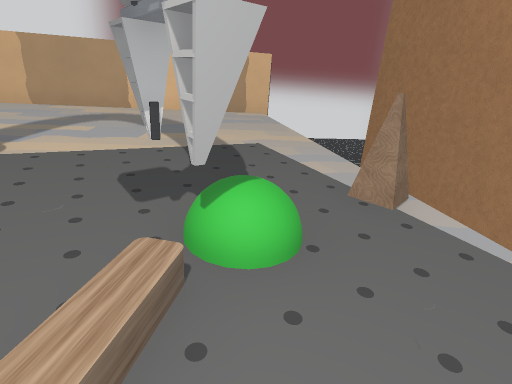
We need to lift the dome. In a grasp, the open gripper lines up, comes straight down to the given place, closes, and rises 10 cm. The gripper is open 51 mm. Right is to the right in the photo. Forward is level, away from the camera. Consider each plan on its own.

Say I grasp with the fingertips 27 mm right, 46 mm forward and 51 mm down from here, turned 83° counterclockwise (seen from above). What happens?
A finger catches its edge, and pushes it aside.

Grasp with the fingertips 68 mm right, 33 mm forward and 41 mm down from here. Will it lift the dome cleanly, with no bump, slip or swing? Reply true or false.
false

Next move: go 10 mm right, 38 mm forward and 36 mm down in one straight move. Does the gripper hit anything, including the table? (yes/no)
yes
